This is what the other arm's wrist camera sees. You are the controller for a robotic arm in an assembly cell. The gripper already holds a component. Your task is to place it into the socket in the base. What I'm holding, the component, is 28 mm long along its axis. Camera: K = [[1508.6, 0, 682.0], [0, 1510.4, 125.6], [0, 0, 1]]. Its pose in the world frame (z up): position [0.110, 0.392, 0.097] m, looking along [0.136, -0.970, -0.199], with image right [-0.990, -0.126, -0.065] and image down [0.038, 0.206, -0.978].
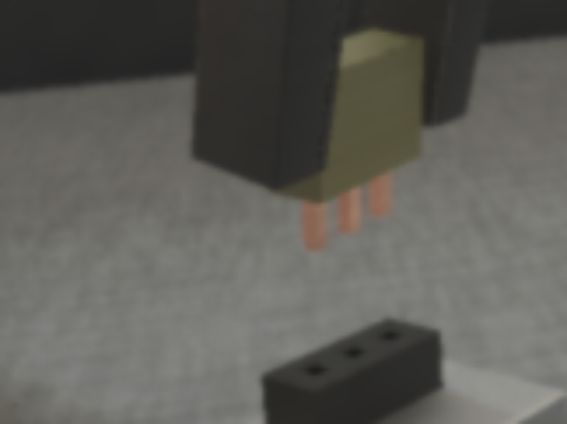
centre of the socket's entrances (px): [354, 350]
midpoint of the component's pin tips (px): [348, 230]
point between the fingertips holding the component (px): [340, 134]
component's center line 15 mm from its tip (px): [348, 135]
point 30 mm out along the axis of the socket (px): [342, 160]
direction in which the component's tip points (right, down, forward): [-0.06, 0.95, 0.31]

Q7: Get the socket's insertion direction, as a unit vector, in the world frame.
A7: [0.06, -0.03, -1.00]

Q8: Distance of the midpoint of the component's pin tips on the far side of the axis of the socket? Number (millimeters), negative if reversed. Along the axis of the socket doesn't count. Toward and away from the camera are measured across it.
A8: -0.8

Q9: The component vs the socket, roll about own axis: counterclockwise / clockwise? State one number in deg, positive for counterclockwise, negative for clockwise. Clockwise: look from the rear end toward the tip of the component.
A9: 7.9

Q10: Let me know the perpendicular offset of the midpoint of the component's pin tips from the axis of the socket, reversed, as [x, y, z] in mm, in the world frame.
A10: [0.6, -0.7, 0.1]

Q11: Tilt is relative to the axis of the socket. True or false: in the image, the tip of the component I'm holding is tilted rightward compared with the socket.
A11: False

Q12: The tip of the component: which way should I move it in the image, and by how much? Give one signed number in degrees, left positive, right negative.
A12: -2.9°

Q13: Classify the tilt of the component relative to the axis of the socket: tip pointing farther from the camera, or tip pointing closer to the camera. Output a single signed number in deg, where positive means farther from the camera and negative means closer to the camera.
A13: 5.1

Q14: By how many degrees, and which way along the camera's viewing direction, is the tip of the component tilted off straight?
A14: 5.1° away from the camera

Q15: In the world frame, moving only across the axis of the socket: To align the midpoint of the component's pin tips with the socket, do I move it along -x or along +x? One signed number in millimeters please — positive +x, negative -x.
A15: 0.6
